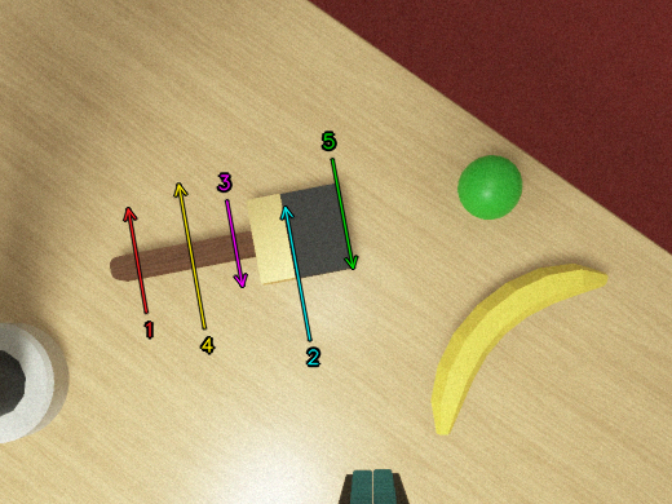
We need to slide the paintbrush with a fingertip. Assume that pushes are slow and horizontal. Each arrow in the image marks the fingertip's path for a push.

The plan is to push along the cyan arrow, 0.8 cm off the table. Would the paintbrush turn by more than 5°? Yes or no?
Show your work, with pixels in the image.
The push goes from (309, 339) to (285, 207).
In the image, it goes mostly up.
The center of mass is at (261, 242).
The push's line passes right of the center of mass.
Pushing up, right of the center of mass, turns it counterclockwise.
Answer: Yes
